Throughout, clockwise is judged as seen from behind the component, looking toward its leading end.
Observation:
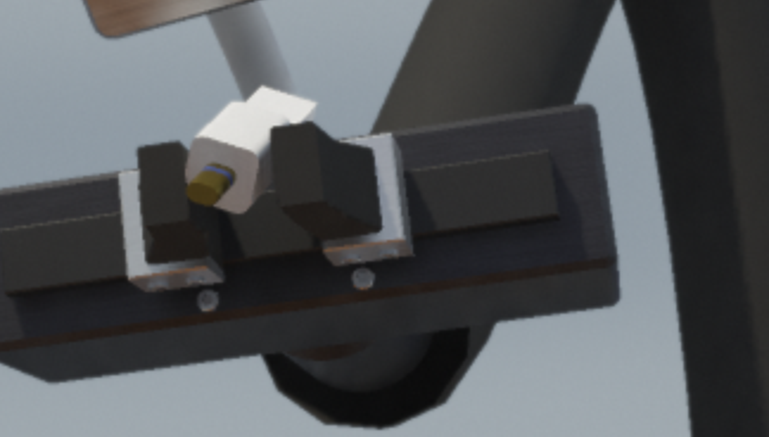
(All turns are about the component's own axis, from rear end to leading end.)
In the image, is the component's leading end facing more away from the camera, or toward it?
Toward

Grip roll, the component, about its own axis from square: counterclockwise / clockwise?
Counterclockwise

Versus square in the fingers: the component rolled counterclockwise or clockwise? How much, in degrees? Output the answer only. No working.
Counterclockwise, 23.3°
